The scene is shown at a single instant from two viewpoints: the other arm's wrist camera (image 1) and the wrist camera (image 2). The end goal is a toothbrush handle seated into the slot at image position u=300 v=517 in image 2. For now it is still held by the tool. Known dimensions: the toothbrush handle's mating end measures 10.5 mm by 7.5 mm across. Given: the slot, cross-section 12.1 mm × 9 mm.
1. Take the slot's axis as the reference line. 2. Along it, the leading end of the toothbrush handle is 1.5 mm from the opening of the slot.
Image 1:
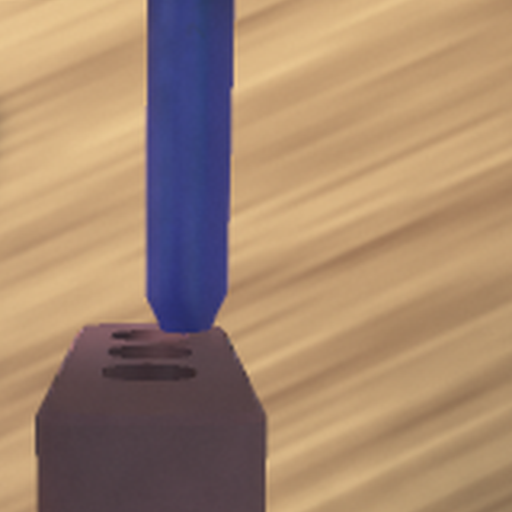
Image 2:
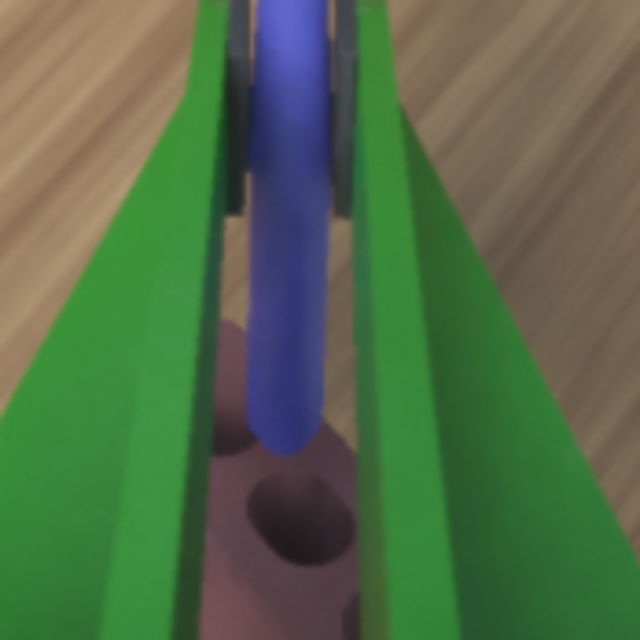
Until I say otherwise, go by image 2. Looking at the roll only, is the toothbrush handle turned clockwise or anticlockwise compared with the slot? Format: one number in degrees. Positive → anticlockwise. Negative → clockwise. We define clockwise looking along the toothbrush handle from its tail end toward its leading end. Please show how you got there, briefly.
Across its leading end, its midline runs from (262, 429) to (306, 430)
Matched to the slot, that would run from (265, 439) to (302, 420)
So it's rolled about 35° clockwise
Final answer: -35
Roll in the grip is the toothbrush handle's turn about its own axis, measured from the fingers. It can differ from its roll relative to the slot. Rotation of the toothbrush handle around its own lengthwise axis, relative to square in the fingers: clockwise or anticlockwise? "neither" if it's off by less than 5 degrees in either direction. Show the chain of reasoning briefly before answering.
Across its leading end, its midline runs from (262, 429) to (306, 430)
Square in the fingers, that would run from (262, 429) to (306, 430)
So it's rolled about 0°
Final answer: neither
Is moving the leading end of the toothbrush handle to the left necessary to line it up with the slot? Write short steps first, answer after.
Leading end at (284, 430), slot at (300, 517)
Gap along the axis ≈ 1.5 mm
Pushed straight in, it lands at (284, 440)
Its miss has a component of 14.5 px to the left
Scale that way ≈ 10.03 px/mm
Offset = 14.5 / 10.03 = 1.4 mm
Final answer: no
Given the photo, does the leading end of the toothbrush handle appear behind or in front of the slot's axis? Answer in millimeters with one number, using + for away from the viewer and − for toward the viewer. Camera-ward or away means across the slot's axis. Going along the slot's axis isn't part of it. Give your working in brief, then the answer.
Image 2: leading end at (284, 430), slot at (300, 517)
Image 1: leading end at (186, 329), slot at (149, 351)
Let g be the gap along the axis, d the offset away from image 2's camera, and s the offset to the right in image 2
s ≈ -1.4 mm
In image 2 it looks 8.3 mm out along the axis: 0.65 g + 0.76 d + 0.01 s = 8.3
In image 1 it looks 2.5 mm out along the axis: 0.99 g + 0.1 d - 0.07 s = 2.5
Solving: g = 1.4 mm, d = 9.7 mm
Final answer: 9.7
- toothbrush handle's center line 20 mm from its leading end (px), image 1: (189, 145)
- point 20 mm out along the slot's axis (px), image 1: (151, 158)
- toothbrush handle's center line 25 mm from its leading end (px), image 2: (288, 246)
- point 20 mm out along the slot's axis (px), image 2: (298, 363)
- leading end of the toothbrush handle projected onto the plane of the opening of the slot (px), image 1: (185, 342)
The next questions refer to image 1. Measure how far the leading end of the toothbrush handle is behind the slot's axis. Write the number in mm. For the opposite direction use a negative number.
8.9
